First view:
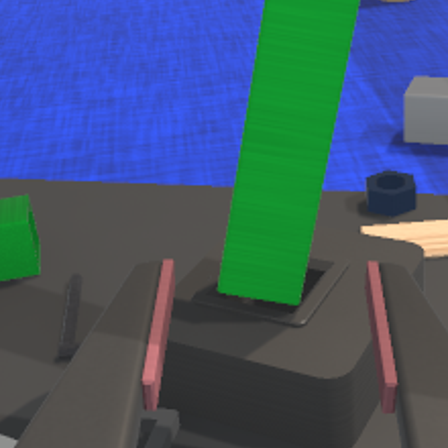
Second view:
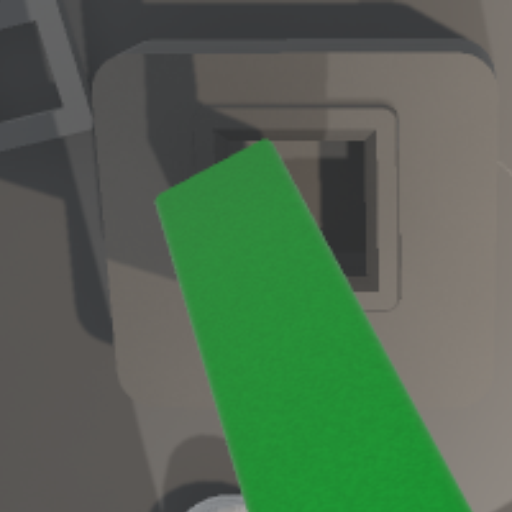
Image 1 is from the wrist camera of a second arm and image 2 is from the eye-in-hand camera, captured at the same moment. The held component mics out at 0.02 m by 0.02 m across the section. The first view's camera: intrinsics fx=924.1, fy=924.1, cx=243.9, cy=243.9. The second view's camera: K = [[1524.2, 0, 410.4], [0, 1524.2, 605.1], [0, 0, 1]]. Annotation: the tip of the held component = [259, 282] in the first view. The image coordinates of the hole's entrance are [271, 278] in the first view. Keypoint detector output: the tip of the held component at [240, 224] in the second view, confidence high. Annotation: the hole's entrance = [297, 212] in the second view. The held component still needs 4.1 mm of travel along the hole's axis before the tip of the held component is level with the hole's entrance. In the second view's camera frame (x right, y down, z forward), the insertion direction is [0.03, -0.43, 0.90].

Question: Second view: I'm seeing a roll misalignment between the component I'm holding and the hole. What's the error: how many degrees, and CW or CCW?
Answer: 24° CCW
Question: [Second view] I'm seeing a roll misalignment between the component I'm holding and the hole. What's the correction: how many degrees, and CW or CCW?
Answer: 24° CW
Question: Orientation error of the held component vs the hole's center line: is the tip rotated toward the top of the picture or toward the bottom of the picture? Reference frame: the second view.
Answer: up
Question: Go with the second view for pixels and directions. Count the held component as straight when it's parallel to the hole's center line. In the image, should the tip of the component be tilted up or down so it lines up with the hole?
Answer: down
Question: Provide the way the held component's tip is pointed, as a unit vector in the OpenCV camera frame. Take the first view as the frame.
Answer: [-0.16, 0.92, 0.35]
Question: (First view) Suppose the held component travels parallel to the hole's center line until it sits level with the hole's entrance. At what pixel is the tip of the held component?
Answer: [260, 296]
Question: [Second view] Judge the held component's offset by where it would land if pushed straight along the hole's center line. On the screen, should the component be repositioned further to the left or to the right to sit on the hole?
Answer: It should be repositioned further to the right.
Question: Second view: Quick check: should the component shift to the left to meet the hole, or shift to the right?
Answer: It should shift to the right.
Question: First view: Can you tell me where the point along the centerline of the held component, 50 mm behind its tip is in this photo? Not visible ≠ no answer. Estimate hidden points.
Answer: [295, 84]
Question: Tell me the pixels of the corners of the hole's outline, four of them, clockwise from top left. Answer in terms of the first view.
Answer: [253, 251], [325, 264], [291, 308], [216, 292]
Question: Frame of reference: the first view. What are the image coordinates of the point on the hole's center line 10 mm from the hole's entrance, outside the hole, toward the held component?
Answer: [268, 245]
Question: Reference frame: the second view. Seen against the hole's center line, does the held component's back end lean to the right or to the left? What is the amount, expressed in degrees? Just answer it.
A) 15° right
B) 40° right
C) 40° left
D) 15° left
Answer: A
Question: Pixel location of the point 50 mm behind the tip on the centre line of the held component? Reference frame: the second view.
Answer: [297, 357]
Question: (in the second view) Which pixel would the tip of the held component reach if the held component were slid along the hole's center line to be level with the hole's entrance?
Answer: [244, 218]
